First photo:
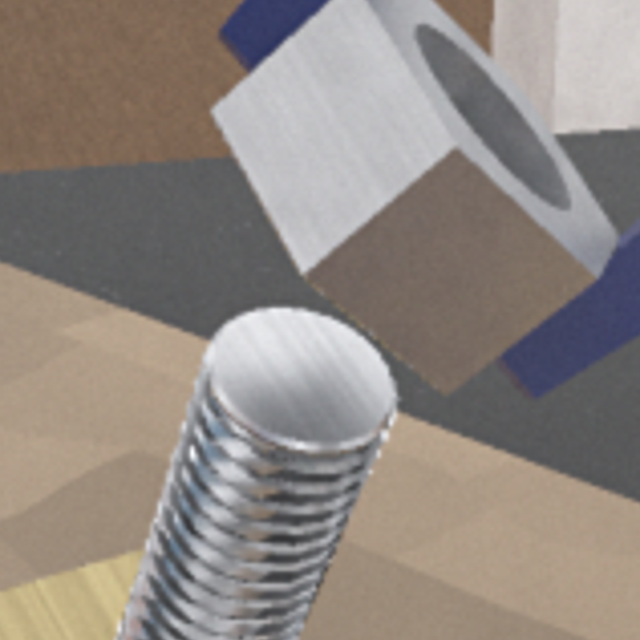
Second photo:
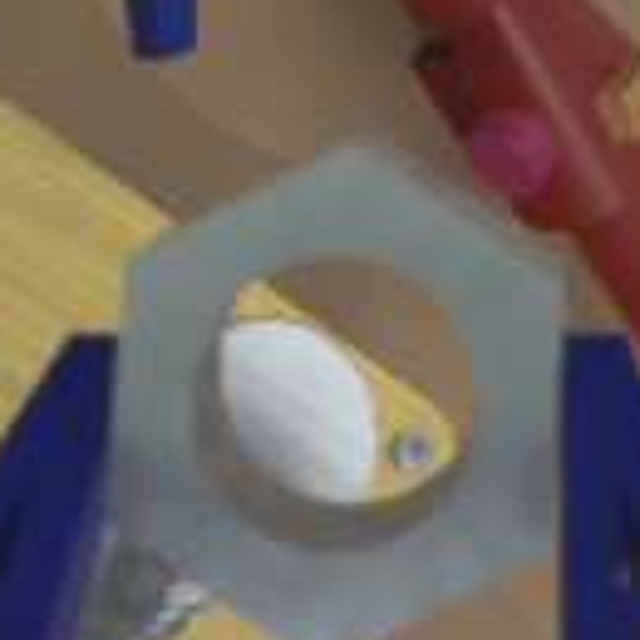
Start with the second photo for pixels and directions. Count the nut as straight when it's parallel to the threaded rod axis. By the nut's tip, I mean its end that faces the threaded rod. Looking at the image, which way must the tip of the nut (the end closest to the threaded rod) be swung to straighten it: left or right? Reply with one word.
left
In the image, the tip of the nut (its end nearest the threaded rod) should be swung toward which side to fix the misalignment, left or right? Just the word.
left
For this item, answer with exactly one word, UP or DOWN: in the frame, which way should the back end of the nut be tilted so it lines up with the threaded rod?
UP
